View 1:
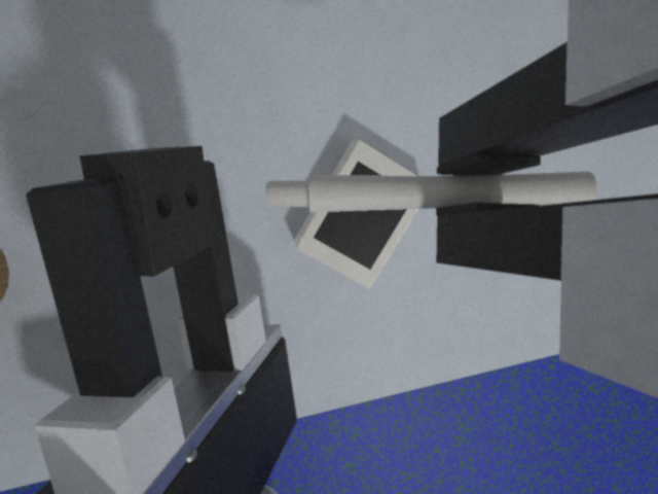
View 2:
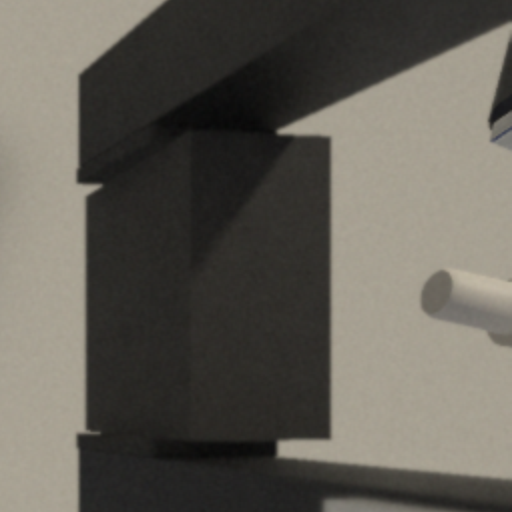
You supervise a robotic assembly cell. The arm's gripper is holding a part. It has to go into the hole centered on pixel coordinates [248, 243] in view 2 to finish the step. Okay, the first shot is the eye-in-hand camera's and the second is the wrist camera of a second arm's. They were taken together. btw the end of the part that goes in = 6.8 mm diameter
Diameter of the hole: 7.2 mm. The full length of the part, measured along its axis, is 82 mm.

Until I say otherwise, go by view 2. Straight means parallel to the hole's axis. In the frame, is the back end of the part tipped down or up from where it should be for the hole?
down
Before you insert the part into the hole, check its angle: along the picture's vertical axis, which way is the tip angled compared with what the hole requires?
Up
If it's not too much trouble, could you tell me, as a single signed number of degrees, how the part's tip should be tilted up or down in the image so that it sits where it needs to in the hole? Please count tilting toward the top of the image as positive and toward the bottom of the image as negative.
-11°
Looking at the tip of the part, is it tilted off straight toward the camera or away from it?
Away
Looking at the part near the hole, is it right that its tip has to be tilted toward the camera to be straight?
Yes
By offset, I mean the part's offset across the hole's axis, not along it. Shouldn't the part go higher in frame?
Yes
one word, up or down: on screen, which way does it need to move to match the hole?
up
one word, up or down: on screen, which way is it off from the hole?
down
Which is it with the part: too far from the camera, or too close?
Too far from the camera, 0.7 mm.
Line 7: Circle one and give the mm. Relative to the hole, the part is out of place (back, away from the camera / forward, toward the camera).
Back, away from the camera, 0.7 mm
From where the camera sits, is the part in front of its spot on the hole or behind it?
behind
